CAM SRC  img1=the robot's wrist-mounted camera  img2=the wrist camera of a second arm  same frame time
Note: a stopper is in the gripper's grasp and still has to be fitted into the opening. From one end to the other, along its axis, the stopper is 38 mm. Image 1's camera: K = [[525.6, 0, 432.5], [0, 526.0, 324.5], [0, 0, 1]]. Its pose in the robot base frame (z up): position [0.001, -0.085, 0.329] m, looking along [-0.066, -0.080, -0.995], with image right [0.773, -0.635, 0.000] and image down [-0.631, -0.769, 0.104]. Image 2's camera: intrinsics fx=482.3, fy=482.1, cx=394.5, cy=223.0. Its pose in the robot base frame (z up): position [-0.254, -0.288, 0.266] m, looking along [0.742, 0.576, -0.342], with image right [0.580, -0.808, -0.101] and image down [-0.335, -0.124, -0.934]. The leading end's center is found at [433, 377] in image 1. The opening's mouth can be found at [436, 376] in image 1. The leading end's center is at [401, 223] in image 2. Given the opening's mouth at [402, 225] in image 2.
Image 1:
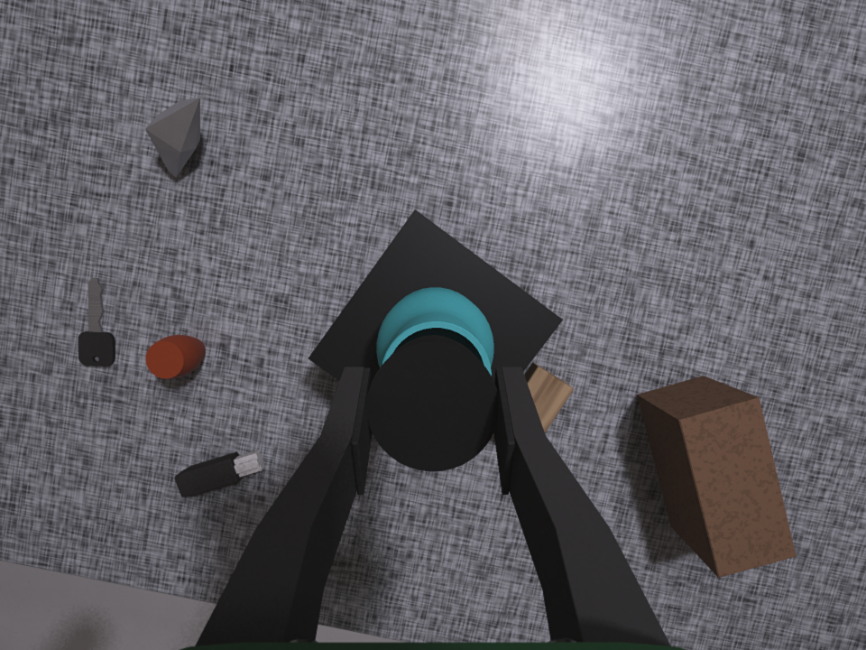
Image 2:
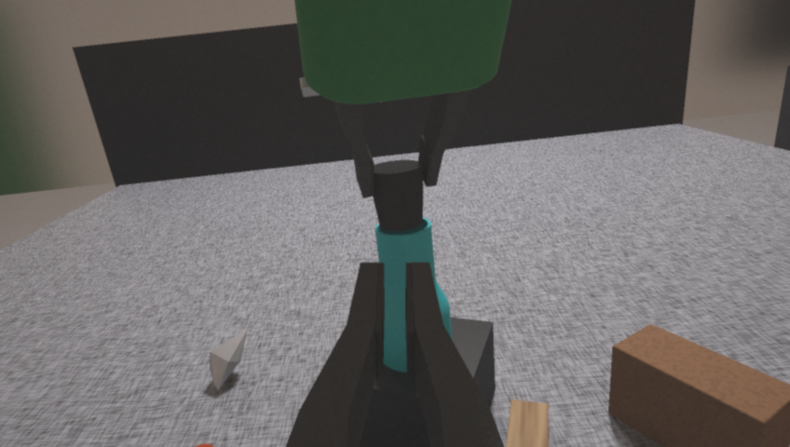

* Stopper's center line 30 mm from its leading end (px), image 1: [433, 400]
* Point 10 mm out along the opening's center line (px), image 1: [436, 383]
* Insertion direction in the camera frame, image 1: [0.00, -0.10, 0.99]
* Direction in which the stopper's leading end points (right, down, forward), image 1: [0.00, -0.10, 0.99]
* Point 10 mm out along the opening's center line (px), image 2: [401, 210]
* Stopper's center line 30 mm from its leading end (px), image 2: [396, 178]
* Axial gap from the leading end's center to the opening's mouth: 1.5 mm
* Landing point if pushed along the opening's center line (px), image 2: [401, 225]
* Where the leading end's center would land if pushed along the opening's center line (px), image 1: [433, 376]
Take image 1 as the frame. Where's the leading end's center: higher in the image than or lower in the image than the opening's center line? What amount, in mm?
Higher, 0.1 mm
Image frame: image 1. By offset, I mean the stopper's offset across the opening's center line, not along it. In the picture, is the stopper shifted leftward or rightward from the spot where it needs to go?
It's shifted leftward.
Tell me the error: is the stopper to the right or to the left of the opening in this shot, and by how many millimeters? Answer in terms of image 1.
To the left, 1.0 millimeters
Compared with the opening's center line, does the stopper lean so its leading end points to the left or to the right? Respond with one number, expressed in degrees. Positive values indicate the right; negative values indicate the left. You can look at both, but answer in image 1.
0
